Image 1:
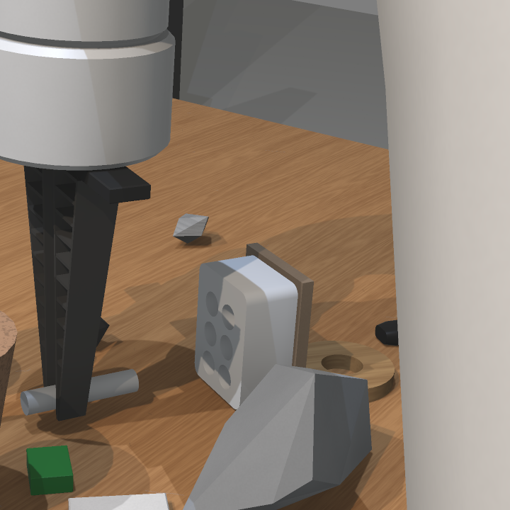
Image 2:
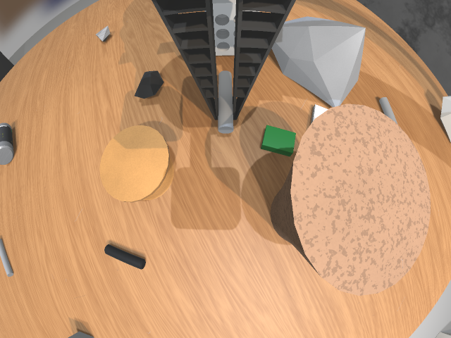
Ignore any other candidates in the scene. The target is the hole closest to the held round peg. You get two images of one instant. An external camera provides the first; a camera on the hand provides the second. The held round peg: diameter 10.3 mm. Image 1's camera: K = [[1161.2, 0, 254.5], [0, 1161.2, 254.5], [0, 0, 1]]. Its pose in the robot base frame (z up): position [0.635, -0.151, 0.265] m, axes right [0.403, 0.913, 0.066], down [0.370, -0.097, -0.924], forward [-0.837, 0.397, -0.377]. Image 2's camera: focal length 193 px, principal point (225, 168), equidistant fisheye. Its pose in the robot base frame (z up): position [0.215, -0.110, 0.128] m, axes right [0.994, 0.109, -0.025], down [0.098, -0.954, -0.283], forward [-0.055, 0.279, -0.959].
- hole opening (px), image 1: (208, 363)
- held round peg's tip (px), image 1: (133, 380)
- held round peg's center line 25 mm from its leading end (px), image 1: (81, 391)
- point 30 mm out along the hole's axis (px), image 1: (150, 375)
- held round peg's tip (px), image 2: (225, 75)
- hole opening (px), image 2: (223, 46)
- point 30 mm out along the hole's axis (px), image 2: (223, 67)
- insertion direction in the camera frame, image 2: [-0.01, -0.96, 0.28]
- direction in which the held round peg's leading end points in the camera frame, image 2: [-0.01, -0.96, 0.28]
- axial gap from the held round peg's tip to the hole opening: 39 mm
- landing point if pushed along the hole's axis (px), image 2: (224, 46)
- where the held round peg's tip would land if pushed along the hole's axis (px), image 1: (210, 364)
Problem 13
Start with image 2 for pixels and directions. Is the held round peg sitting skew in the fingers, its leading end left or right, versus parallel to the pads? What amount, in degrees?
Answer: 0°
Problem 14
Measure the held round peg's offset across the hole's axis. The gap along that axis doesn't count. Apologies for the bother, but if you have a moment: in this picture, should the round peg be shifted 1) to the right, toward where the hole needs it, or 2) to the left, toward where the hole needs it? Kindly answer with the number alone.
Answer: 2
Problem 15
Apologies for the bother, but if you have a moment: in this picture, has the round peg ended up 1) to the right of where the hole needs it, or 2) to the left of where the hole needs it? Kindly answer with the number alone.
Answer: 1
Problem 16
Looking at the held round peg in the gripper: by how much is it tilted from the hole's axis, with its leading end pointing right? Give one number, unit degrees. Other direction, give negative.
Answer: 0
